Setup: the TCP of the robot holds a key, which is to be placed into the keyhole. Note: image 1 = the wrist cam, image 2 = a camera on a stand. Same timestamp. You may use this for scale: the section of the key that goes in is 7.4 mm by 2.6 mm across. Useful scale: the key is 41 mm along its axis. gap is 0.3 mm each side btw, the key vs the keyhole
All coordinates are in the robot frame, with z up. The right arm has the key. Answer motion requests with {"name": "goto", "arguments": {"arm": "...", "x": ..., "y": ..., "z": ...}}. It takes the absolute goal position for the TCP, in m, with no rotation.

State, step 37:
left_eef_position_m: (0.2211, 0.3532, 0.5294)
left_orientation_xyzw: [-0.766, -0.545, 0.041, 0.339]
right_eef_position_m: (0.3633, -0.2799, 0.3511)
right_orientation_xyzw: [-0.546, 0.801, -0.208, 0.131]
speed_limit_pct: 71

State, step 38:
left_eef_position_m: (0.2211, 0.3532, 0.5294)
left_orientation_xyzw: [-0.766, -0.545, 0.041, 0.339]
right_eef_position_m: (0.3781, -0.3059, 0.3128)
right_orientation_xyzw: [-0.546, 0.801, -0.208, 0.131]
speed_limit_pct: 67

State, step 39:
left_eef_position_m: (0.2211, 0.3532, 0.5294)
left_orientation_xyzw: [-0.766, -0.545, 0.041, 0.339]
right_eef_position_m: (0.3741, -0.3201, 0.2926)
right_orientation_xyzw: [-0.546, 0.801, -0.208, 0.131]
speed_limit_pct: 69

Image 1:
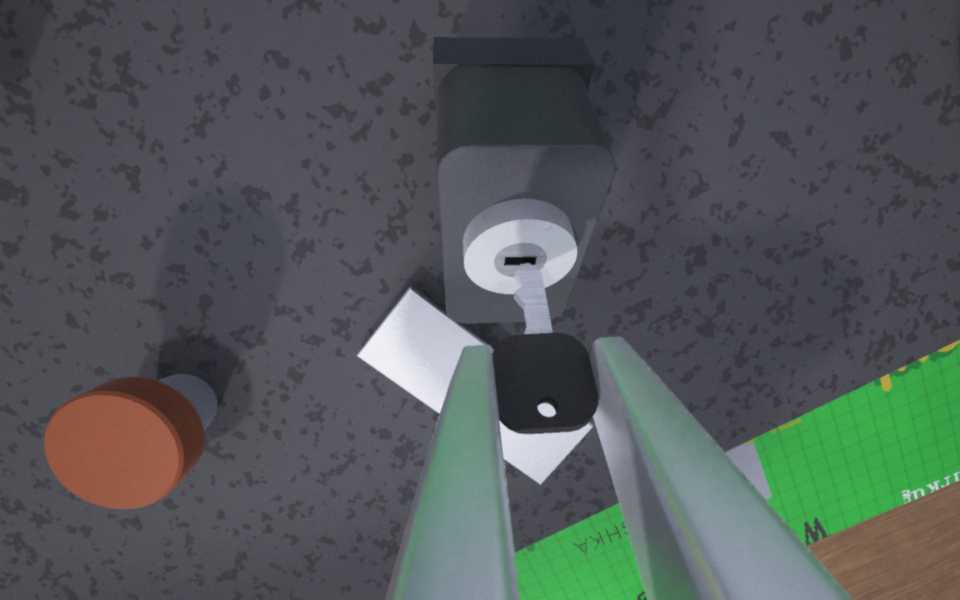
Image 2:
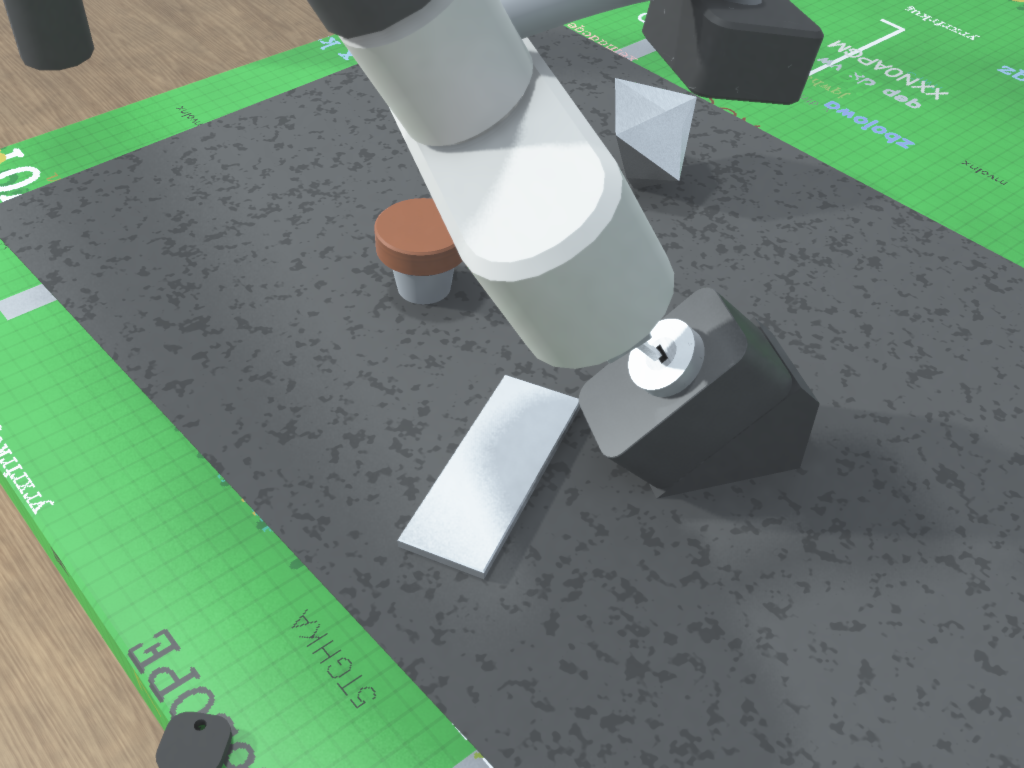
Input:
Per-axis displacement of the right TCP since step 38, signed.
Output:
(-0.0040, -0.0142, -0.0202)
